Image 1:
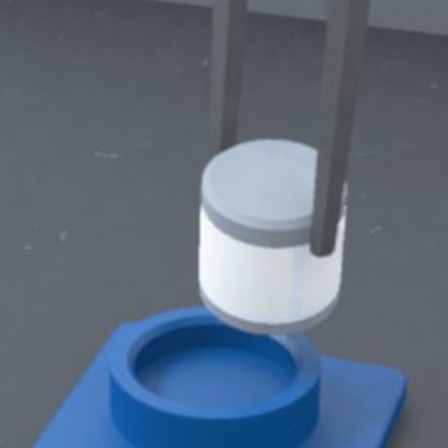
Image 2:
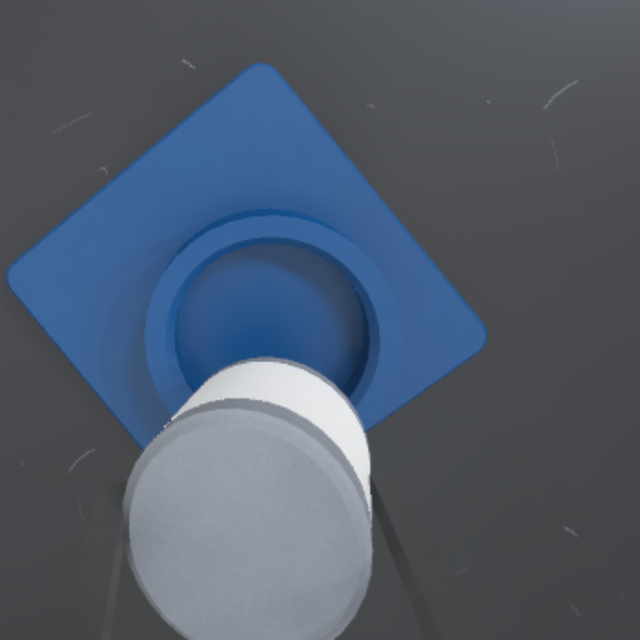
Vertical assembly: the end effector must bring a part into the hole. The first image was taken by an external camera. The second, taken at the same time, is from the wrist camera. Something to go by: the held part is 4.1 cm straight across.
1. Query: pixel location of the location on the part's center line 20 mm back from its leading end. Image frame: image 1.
(271, 240)

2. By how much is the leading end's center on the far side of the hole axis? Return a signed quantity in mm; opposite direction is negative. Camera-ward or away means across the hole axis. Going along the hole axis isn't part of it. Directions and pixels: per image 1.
11

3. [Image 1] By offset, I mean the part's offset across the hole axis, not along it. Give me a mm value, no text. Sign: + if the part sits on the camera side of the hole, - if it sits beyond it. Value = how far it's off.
-11

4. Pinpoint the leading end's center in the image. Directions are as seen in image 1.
(268, 292)

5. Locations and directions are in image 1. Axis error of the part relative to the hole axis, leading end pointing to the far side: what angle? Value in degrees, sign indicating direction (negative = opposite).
12

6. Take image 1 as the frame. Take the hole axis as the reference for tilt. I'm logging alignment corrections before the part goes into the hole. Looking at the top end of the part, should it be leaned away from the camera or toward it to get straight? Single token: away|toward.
away

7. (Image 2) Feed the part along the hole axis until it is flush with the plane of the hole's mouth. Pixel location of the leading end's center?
(269, 416)

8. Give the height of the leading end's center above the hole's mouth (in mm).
17

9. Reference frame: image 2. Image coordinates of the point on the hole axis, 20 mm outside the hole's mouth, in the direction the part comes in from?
(275, 369)

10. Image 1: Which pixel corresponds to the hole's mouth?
(214, 359)

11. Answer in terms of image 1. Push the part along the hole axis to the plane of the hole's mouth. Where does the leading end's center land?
(267, 342)

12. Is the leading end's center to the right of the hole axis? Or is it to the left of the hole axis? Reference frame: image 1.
Right

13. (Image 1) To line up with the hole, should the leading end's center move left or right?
Left

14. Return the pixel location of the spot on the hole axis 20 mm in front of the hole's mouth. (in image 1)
(215, 300)

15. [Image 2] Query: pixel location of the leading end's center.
(273, 447)

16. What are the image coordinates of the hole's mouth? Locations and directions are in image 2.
(271, 342)

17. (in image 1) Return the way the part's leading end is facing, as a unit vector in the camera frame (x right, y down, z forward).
[0.02, 0.82, 0.58]
